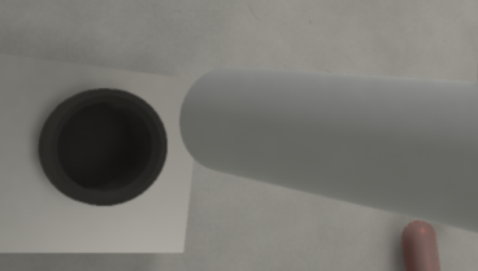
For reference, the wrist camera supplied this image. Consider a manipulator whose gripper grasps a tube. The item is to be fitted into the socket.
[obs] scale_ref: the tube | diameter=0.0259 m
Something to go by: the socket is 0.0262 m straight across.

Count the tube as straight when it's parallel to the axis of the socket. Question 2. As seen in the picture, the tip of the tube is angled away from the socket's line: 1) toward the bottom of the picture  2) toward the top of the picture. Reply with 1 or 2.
2
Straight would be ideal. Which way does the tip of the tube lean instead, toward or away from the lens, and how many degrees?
Toward the lens, 6.6°
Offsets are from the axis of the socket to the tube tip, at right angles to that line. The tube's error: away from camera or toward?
Away from the camera.
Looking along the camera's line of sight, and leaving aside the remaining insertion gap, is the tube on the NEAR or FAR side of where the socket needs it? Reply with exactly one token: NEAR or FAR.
FAR
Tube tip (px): [230, 119]
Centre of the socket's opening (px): [108, 147]
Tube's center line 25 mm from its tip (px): [287, 127]
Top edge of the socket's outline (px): [113, 102]
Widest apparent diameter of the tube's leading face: 106 px
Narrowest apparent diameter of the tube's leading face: 96 px
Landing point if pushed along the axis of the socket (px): [146, 116]
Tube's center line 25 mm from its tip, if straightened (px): [276, 120]
